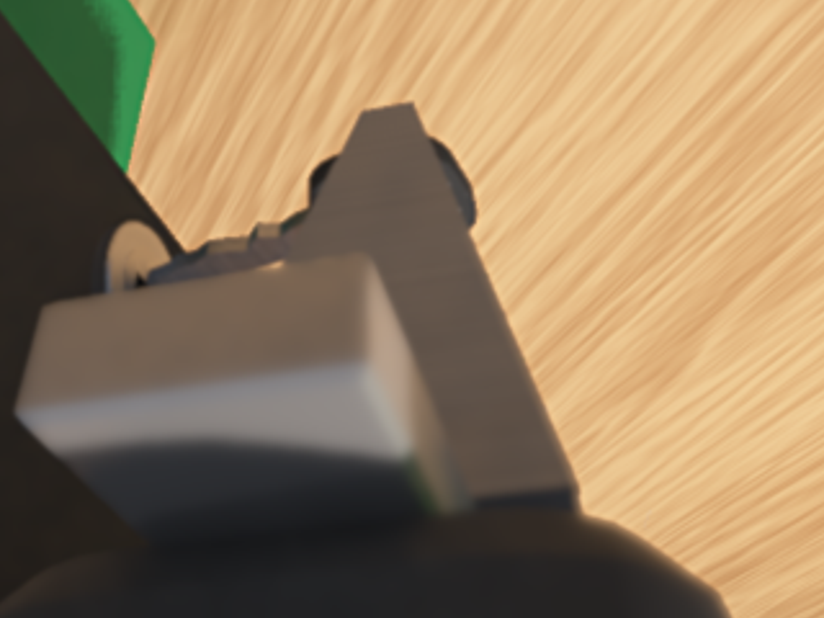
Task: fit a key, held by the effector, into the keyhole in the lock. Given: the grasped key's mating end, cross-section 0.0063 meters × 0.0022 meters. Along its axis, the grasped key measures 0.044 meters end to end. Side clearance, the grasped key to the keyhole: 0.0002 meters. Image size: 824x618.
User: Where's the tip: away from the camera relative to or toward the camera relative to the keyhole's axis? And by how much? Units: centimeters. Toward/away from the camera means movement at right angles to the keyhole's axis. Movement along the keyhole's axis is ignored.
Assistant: 0.10 cm away

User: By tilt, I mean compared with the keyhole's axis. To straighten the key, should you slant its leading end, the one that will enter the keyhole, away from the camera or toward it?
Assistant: toward

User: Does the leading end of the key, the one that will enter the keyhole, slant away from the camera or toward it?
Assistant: away

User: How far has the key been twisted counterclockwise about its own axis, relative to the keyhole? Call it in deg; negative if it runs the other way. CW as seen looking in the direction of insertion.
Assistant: 1

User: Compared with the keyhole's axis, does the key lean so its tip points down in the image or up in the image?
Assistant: Down

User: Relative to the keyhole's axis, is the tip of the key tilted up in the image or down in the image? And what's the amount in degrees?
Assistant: 4° down

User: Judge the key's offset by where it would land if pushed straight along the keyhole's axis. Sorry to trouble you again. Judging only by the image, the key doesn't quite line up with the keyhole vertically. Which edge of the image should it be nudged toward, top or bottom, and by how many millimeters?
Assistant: Bottom, 1.5 mm

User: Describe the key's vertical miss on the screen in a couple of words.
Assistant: Too far up
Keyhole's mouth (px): (147, 293)
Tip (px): (150, 281)
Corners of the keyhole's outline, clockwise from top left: (136, 270), (160, 299), (158, 316), (133, 288)
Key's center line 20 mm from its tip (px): (287, 235)

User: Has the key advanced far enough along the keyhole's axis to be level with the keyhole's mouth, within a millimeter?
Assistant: Yes
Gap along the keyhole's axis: 0.03 cm
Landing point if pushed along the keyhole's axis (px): (149, 281)
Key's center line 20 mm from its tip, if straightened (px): (293, 246)
